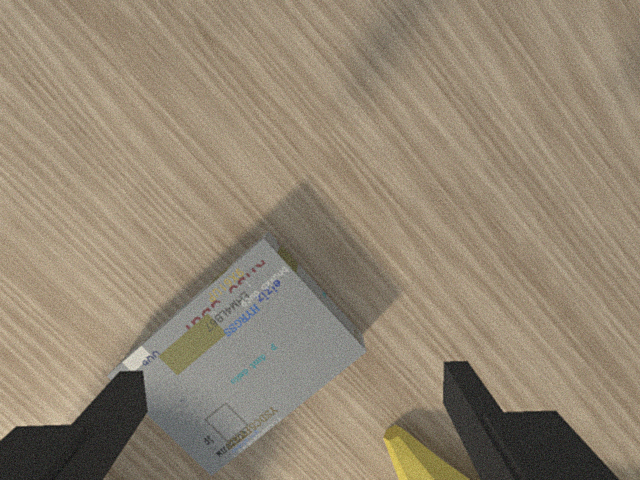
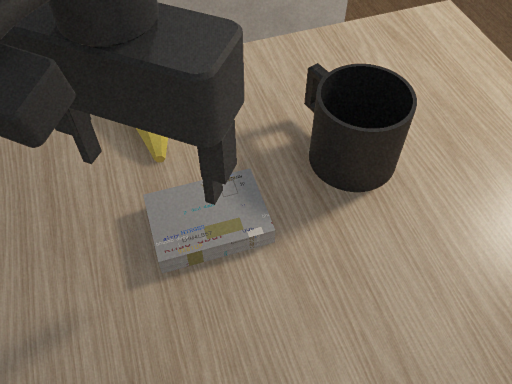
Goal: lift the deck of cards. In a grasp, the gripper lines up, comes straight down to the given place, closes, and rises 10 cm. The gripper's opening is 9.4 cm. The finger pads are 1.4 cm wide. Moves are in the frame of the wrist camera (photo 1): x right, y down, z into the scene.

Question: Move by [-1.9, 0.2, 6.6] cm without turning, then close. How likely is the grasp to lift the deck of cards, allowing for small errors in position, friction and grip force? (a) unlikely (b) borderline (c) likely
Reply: a
